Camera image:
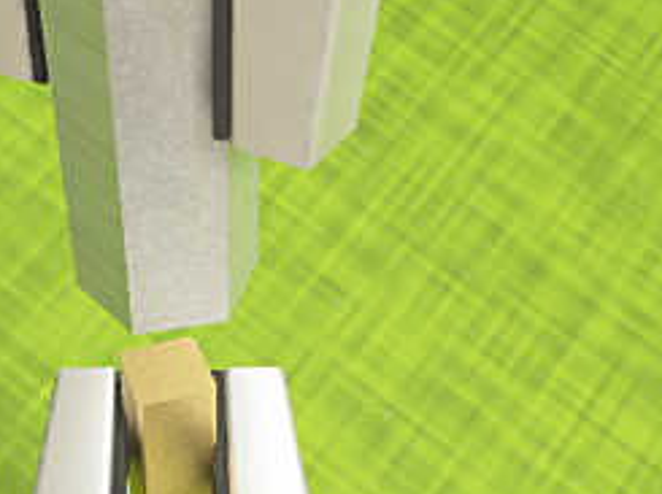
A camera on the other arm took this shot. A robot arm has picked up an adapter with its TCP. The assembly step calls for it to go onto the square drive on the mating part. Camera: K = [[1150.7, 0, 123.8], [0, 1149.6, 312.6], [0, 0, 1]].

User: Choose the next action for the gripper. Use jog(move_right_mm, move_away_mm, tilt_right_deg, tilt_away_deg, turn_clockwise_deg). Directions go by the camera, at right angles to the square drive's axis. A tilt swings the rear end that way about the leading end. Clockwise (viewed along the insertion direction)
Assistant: jog(-0.6, 3.7, 1, 3, 22)
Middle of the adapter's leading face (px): [167, 274]
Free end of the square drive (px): [166, 370]
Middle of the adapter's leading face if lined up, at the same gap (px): [161, 253]
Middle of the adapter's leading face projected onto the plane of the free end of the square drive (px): [172, 392]
